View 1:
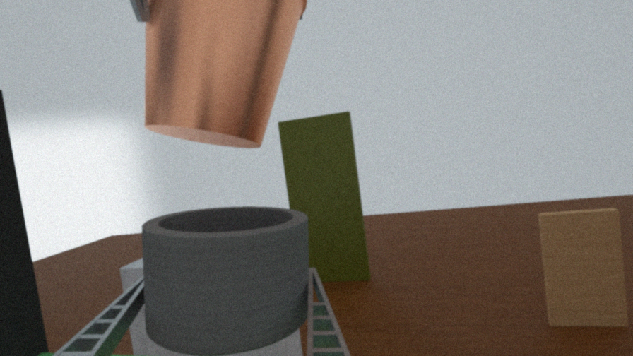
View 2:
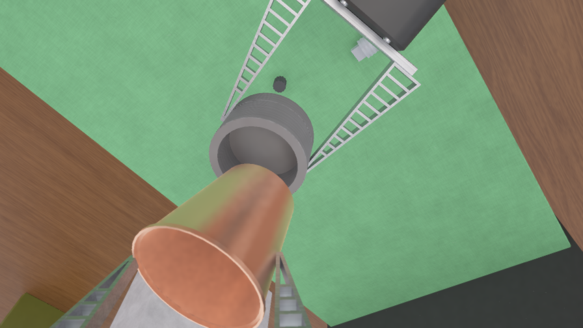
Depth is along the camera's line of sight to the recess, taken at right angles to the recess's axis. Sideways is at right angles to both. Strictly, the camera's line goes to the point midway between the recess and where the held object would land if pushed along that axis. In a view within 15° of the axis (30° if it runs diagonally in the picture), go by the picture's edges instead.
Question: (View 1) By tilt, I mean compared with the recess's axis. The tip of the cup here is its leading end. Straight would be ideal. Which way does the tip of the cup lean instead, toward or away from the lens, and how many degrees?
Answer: Toward the lens, 4.9°

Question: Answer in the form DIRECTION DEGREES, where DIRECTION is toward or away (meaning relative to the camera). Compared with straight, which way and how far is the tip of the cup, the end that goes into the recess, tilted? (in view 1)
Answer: toward 4.9

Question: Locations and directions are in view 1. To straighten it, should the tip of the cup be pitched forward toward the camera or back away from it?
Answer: The tip should be pitched back away from the camera.

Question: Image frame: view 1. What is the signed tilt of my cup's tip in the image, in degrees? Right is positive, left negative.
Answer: -10.1°

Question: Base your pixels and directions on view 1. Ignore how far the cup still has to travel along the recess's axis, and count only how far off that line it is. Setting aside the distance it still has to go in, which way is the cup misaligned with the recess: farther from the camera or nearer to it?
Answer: Nearer

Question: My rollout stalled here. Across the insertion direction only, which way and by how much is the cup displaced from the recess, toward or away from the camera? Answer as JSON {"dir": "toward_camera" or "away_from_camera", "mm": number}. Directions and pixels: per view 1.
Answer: {"dir": "toward_camera", "mm": 2.8}

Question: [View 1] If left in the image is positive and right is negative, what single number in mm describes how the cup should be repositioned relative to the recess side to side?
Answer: -8.4 mm
